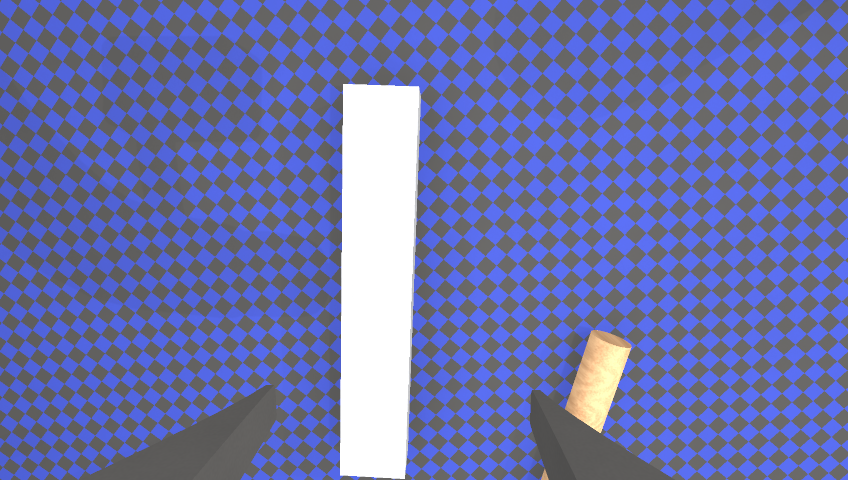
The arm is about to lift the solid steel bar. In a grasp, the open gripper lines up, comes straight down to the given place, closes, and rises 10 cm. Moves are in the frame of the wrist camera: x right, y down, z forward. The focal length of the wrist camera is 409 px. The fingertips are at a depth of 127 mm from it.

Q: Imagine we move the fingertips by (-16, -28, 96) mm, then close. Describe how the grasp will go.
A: It's held firmly, and lifts cleanly.

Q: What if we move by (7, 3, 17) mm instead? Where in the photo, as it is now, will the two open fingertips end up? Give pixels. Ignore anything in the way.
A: (314, 392) and (539, 396)

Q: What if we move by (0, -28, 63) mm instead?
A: (325, 287) and (494, 289)

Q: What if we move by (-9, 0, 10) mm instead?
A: (260, 389) and (496, 394)

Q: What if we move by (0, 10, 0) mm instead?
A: (276, 433) and (530, 439)

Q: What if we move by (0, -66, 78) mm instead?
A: (331, 208) and (489, 209)

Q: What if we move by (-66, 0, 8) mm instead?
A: (86, 391) and (323, 396)

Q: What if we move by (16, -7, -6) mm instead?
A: (323, 386) and (590, 391)
